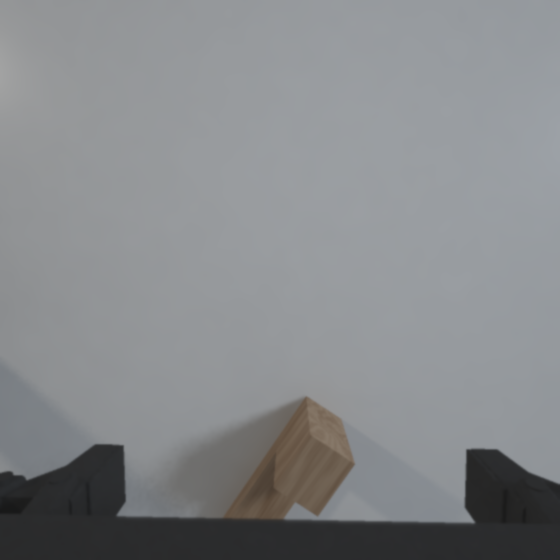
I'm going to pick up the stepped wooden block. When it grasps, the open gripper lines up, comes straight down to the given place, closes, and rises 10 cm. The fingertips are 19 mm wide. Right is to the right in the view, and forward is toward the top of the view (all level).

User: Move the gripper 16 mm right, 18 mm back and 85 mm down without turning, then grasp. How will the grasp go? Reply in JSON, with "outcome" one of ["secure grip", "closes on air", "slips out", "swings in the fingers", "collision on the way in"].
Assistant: {"outcome": "slips out"}

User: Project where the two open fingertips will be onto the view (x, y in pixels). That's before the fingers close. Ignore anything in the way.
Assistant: [223, 412] and [418, 414]
